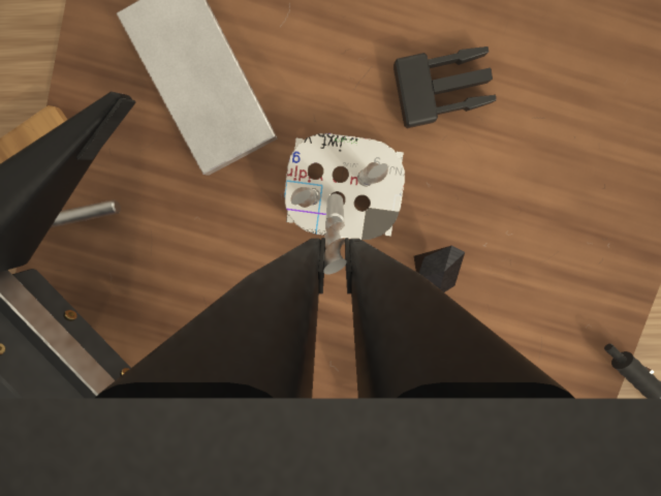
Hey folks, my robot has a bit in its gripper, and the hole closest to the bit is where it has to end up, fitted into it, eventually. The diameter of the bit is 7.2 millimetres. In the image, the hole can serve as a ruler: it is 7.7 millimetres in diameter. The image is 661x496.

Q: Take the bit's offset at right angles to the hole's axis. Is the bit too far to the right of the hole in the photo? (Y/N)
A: N

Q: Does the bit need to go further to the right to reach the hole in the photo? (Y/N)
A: Y

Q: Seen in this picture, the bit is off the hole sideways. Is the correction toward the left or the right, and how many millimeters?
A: Toward the right, 0.9 mm

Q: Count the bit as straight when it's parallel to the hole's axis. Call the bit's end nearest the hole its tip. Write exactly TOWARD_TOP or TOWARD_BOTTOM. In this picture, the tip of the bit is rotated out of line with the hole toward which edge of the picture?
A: TOWARD_TOP

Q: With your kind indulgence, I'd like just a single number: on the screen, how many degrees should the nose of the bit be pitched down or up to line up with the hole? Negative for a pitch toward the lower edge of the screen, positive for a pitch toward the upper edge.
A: -13°
